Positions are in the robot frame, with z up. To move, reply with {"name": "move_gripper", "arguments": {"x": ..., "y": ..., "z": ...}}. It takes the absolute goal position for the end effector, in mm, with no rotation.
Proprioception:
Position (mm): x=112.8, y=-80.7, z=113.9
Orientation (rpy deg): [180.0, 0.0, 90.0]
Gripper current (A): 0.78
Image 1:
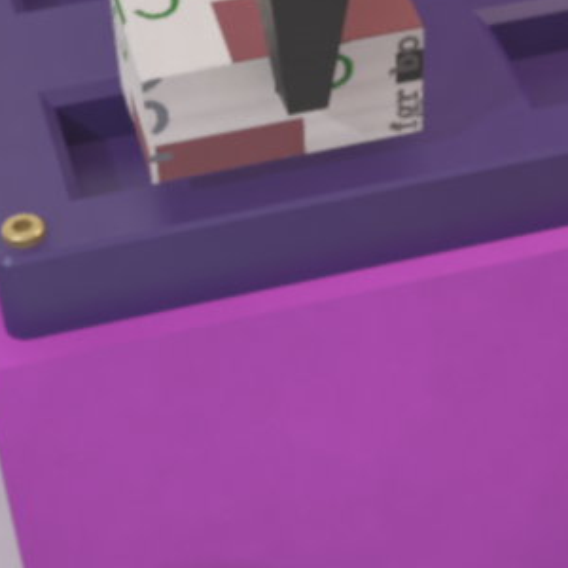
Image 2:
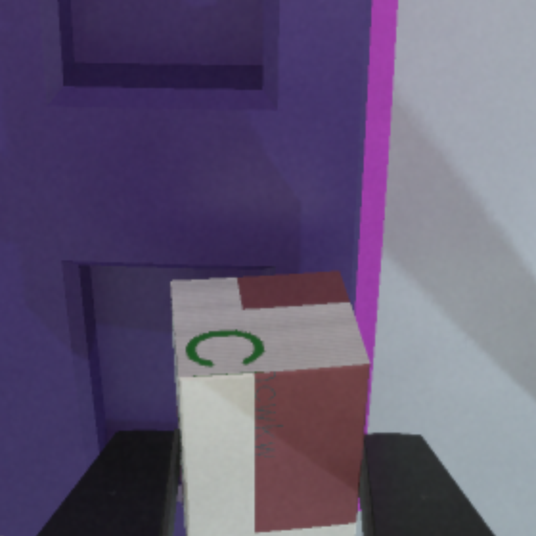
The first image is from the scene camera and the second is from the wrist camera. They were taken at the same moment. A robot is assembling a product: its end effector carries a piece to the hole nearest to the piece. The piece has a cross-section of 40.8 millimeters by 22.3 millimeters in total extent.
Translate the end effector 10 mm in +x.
{"name": "move_gripper", "arguments": {"x": 122.8, "y": -80.7, "z": 113.9}}
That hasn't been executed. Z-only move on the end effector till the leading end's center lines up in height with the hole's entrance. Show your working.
Now at x=112.8, y=-80.7, z=113.9
Move by x=0.0, y=0.0, z=-7.7
x: 112.8 + 0.0 = 112.8
y: -80.7 + 0.0 = -80.7
z: 113.9 - 7.7 = 106.2
Answer: {"name": "move_gripper", "arguments": {"x": 112.8, "y": -80.7, "z": 106.2}}
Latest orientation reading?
[180.0, 0.0, 90.0]
